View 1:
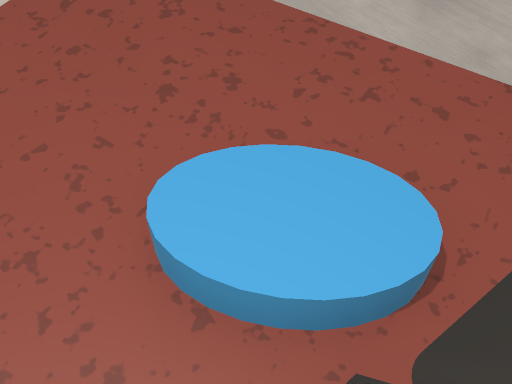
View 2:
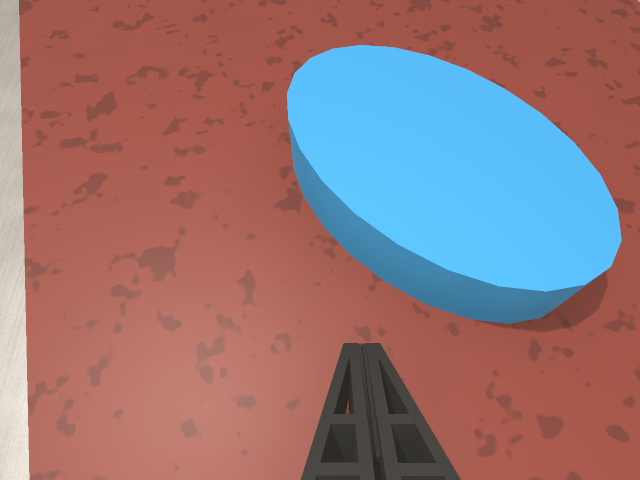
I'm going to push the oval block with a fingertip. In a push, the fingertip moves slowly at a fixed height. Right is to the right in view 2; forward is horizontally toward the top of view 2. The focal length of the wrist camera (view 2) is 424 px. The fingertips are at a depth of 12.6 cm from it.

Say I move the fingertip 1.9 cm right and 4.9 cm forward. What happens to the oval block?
It slides along with almost no turn.
